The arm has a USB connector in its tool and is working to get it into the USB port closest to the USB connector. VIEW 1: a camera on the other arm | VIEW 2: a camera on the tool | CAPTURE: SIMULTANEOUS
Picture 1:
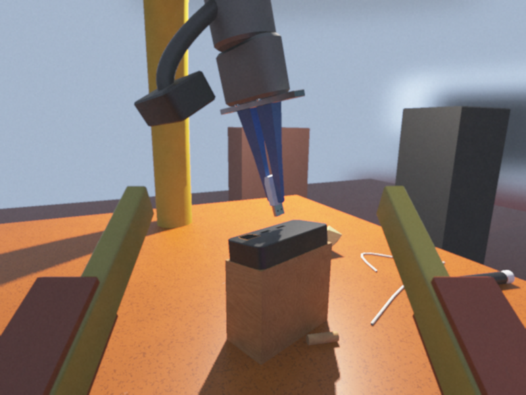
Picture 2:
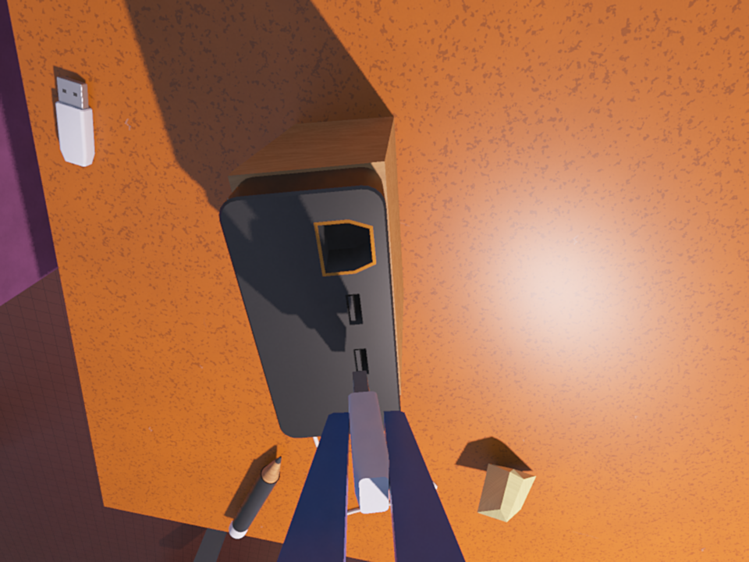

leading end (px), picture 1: (279, 215)
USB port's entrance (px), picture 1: (280, 226)
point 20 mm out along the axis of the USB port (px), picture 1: (279, 208)
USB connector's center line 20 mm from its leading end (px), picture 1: (275, 196)
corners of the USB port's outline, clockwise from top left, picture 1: (274, 227), (282, 225), (286, 226), (278, 228)
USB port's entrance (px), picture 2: (361, 362)
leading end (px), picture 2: (359, 386)
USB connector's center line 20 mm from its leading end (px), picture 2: (365, 428)
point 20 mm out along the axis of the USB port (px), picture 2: (361, 404)
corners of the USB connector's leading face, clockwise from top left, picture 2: (352, 371), (366, 370), (367, 400), (353, 401)
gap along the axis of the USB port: 12.9 mm
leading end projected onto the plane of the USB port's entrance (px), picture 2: (359, 360)
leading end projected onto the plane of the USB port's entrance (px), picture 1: (280, 227)
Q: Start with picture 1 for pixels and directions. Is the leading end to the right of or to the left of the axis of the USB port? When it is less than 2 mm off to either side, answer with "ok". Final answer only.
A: ok
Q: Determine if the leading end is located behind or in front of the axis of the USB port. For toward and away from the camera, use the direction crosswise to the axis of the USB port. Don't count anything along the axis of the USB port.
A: in front
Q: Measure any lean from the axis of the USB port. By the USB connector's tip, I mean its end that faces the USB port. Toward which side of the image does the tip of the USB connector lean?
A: Right
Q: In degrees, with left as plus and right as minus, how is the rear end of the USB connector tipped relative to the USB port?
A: +10°
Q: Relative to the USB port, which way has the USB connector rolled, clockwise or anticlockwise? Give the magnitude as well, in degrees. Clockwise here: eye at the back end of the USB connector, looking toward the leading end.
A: 4° clockwise
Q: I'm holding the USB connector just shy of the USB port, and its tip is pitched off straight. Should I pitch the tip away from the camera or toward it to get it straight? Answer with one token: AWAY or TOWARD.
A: TOWARD
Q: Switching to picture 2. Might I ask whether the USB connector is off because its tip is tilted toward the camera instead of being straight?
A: No
